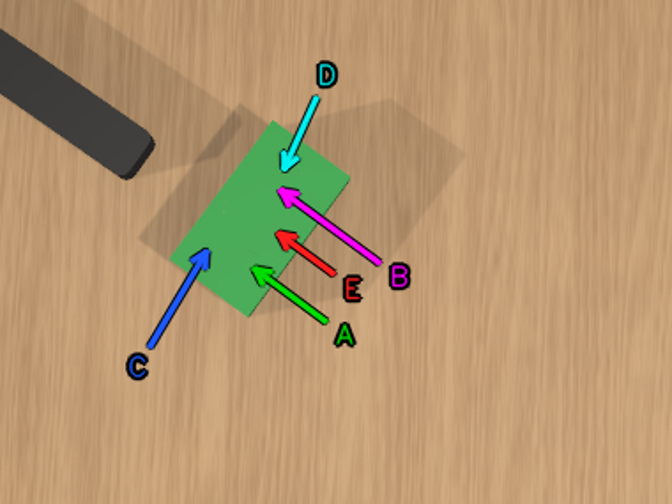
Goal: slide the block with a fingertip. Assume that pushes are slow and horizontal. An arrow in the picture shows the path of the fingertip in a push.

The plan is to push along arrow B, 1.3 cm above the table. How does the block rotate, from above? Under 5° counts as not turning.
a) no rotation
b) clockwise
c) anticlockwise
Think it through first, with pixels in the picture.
The push goes from [378, 262] to [281, 191].
In the picture, it goes mostly left.
The center of mass is at [260, 220].
The push's line passes above the center of mass.
Pushing left, above the center of mass, turns it counterclockwise.
Answer: c
